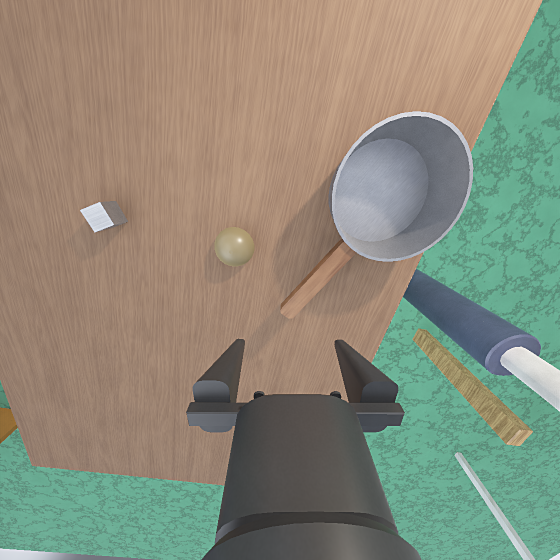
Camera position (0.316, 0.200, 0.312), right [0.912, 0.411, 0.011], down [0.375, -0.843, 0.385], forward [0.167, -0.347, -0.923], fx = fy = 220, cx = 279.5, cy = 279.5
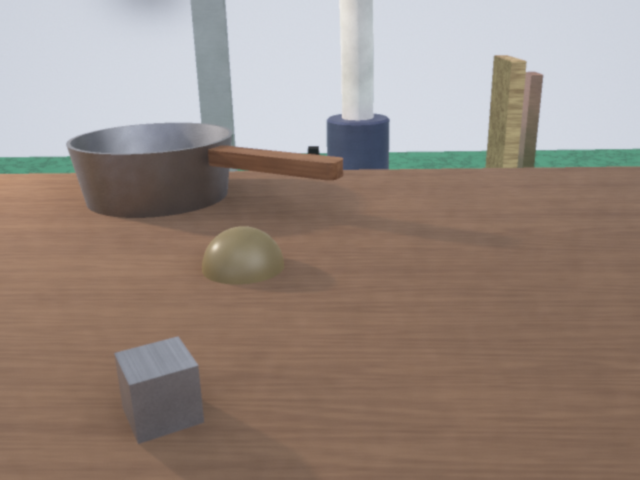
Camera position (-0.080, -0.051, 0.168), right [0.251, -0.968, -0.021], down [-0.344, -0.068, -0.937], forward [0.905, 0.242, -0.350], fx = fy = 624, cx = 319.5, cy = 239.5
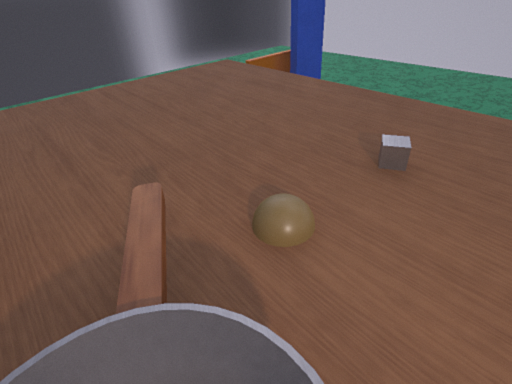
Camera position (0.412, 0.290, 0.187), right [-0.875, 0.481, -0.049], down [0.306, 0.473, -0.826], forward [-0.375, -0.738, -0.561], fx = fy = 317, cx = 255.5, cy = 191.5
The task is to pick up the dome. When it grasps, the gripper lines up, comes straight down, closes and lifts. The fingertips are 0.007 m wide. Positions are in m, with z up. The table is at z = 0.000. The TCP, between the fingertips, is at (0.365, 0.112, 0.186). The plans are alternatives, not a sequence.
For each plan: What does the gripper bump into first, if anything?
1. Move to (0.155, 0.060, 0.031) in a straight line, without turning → Nothing
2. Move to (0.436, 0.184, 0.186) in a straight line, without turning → Nothing
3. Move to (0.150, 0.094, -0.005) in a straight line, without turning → The solid steel cube
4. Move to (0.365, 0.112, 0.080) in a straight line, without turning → Nothing
